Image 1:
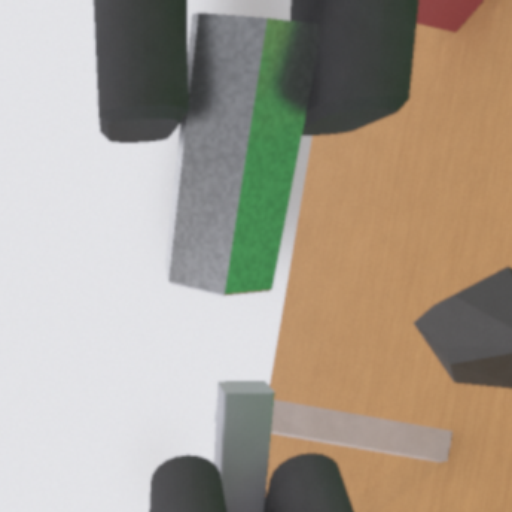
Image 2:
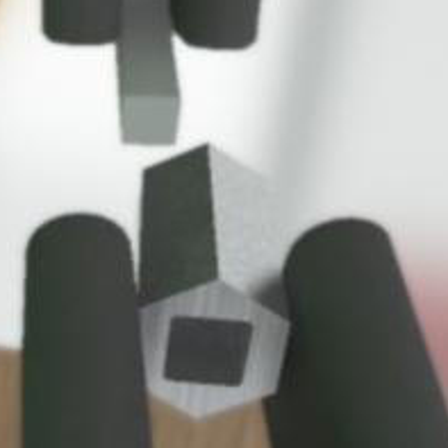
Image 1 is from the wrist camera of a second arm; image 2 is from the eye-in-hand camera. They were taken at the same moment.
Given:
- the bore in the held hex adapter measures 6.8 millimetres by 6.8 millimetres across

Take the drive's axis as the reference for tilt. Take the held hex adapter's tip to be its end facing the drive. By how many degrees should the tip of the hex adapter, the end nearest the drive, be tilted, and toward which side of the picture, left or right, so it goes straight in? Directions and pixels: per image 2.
3° to the left
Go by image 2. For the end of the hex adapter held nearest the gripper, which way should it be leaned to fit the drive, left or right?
right
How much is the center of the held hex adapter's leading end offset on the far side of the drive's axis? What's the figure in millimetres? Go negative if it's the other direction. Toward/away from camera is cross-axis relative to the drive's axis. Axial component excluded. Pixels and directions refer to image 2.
2.0
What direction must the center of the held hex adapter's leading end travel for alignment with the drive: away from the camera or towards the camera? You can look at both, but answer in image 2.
towards
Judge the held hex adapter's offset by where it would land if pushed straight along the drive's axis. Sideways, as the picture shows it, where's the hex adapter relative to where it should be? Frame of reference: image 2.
Too far right
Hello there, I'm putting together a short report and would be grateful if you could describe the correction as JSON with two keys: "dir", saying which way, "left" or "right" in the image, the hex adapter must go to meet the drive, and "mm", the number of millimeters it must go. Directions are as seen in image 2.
{"dir": "left", "mm": 3.9}
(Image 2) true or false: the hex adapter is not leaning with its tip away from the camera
false
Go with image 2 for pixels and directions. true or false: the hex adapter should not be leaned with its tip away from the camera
true
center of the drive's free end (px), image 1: x=245, y=386
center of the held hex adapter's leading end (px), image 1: x=216, y=279
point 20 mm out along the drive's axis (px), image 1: x=257, y=216
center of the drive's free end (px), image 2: x=150, y=122
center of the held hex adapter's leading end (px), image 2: x=198, y=203
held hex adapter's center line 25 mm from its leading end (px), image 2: x=206, y=345
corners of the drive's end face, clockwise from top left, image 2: x=124, y=95, x=183, y=97, x=176, y=147, x=119, y=145
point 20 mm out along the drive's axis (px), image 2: x=163, y=237
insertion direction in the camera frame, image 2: [0.01, -0.71, 0.70]
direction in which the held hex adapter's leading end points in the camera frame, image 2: [0.09, -0.59, 0.80]
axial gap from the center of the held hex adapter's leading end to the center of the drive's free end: 12.9 mm
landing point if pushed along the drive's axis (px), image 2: x=188, y=132
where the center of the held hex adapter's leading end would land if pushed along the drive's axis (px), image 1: x=211, y=385
